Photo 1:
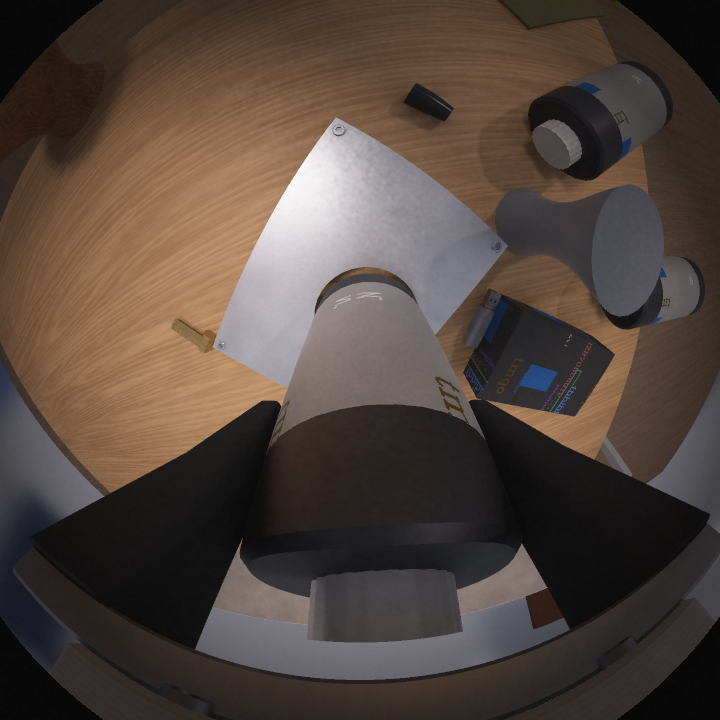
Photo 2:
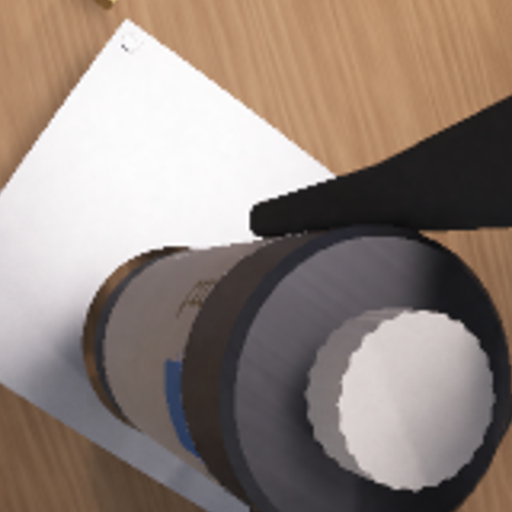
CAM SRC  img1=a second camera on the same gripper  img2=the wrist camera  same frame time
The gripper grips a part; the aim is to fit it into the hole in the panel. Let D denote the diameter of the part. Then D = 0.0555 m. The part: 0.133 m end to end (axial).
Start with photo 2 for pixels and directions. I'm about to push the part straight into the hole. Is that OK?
Yes. It's lined up and straight, so guide it straight in.
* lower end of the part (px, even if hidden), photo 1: x=368, y=323
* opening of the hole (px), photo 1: x=366, y=318
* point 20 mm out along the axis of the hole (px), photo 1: x=367, y=334
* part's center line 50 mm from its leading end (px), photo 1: x=372, y=378
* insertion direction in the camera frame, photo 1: [0.00, -0.52, 0.85]
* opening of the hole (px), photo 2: x=177, y=342
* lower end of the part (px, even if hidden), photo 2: x=186, y=346
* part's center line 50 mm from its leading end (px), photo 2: x=242, y=360
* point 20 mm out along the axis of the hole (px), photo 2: x=196, y=347
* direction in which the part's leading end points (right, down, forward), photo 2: [-0.31, 0.00, 0.95]
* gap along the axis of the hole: 7.9 mm
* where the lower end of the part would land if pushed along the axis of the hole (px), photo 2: x=179, y=345
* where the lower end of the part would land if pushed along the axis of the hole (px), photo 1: x=368, y=318
